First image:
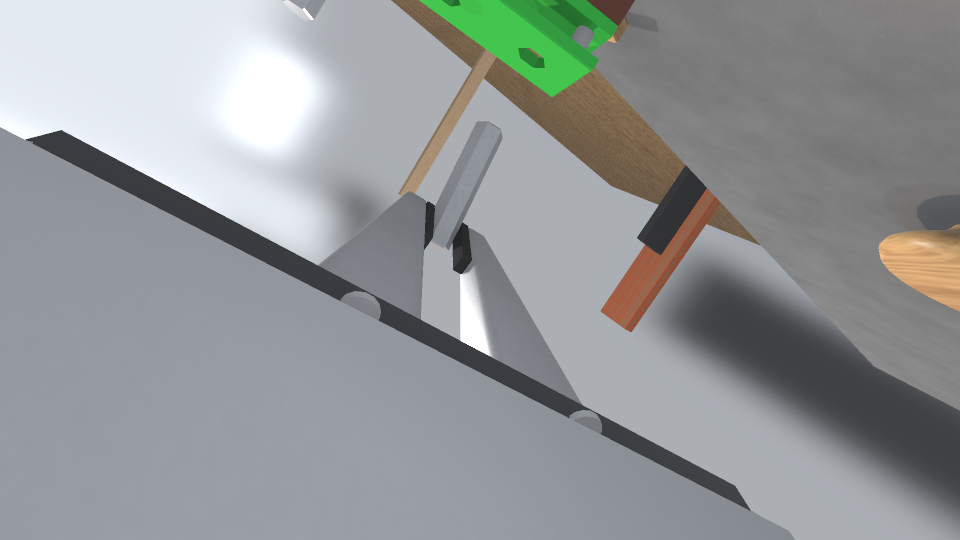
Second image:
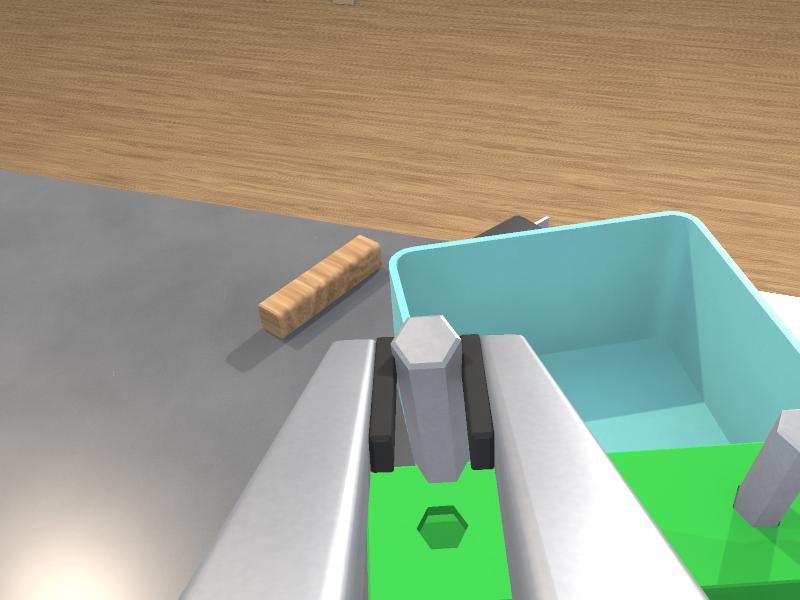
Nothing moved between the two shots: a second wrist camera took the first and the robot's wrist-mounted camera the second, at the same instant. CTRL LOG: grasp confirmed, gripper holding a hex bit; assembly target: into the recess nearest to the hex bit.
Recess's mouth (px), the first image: [531, 58]
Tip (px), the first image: [490, 128]
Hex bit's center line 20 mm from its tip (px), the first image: [459, 192]
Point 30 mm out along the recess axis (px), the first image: [477, 151]
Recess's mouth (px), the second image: [442, 527]
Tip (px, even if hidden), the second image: [441, 461]
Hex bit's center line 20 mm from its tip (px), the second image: [433, 401]
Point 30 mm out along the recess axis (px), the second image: [440, 437]
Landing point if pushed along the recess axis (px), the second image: [442, 525]
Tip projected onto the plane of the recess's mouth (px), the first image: [531, 58]
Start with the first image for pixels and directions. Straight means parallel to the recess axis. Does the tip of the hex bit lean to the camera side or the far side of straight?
It leans to the far side, by 5.1°.
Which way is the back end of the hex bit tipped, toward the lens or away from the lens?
Toward the lens
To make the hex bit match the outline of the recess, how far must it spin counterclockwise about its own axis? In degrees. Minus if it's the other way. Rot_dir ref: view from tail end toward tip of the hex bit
2.6
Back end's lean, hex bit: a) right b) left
a
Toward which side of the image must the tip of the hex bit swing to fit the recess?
Right
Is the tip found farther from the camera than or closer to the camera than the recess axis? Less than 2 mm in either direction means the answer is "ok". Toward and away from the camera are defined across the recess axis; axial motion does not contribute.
ok
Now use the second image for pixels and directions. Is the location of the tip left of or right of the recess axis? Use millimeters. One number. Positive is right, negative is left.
0.1
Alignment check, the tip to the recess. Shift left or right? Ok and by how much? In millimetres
0.1 mm left
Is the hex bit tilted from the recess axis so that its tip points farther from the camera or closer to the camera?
Farther
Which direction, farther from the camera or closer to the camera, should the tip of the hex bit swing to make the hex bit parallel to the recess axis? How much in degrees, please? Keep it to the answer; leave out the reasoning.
5.8° closer
